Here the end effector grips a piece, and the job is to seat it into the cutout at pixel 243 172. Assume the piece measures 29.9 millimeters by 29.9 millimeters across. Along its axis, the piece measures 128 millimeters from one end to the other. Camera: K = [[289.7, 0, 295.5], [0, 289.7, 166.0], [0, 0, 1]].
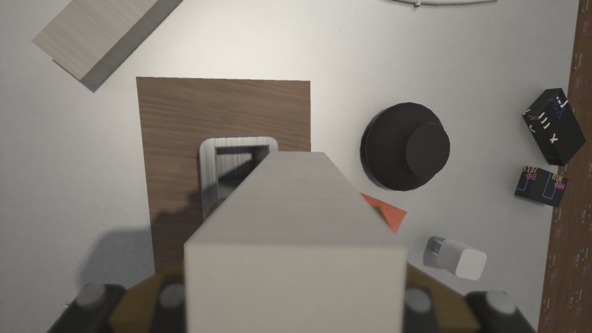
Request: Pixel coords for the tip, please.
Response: [297, 177]
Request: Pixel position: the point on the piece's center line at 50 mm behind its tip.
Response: [296, 200]
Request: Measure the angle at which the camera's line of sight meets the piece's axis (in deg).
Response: 10.8°
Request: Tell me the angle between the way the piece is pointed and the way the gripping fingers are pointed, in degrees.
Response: 24.4°
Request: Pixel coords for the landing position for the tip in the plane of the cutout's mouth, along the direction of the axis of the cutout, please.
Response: [289, 172]
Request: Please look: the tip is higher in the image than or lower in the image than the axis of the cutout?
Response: lower
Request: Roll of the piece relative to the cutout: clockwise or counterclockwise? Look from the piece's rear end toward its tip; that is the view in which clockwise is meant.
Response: clockwise
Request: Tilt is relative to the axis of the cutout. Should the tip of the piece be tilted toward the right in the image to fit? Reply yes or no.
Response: no
